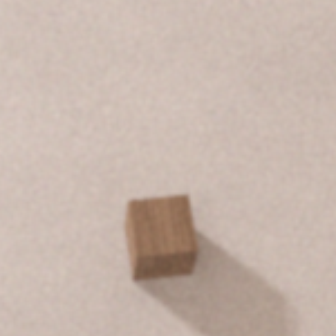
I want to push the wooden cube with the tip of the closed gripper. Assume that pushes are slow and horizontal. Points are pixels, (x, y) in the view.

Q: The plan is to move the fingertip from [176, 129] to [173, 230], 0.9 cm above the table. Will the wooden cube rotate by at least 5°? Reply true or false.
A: true
